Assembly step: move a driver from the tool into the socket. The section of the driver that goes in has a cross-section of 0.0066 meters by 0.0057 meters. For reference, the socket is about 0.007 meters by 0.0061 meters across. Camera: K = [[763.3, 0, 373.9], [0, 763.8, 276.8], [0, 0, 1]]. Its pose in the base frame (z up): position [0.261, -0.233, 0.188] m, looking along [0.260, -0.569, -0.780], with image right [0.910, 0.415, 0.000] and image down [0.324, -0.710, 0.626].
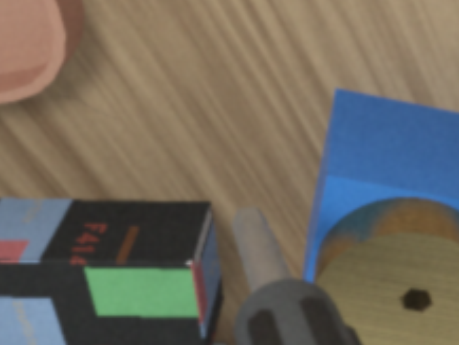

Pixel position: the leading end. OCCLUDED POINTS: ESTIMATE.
(248, 221)

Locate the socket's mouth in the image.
(415, 301)

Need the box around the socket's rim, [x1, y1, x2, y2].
[400, 289, 431, 312]

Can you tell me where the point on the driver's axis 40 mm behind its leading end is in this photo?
(285, 320)

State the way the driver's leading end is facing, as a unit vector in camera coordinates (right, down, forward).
[-0.27, -0.41, 0.87]

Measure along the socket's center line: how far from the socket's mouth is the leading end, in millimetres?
8.6 mm

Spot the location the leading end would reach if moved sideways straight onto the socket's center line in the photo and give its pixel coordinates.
(417, 328)

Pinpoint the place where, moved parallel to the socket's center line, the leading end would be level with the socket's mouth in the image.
(254, 195)

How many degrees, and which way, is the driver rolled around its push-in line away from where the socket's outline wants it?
12.2° counterclockwise.

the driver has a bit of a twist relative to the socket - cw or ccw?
ccw

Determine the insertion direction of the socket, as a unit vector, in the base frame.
[0.00, 0.00, -1.00]

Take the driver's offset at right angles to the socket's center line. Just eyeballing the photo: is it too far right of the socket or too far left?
It's too far left.

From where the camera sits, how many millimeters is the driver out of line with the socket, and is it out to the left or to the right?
34.2 mm, to the left

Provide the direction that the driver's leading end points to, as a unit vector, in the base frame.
[-0.15, -0.32, -0.94]

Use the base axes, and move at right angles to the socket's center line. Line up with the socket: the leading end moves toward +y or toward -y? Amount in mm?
-y, 11.1 mm

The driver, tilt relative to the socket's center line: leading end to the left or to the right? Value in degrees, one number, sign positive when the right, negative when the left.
-14.6

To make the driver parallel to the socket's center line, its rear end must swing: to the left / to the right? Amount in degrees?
left, 14.6 deg

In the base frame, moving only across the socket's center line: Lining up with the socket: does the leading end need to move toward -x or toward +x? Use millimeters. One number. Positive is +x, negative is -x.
40.5

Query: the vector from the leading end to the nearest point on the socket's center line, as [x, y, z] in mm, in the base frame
[40.5, -11.1, 0.0]

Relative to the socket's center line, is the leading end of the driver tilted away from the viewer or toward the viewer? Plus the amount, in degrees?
away, 14.5 deg

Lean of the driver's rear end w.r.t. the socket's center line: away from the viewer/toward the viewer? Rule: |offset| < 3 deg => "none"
toward

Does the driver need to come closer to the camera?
No.

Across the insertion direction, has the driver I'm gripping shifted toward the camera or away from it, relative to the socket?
It has shifted toward the camera.
